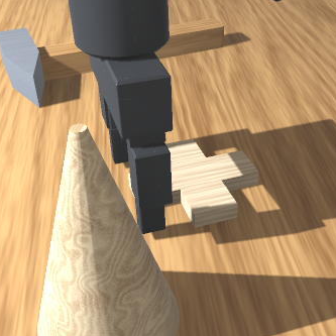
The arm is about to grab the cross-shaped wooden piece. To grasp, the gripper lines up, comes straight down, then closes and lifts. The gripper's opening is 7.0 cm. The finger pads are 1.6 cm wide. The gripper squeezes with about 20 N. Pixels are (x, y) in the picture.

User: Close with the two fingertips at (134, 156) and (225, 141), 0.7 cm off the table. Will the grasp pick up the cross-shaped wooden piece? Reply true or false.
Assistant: true
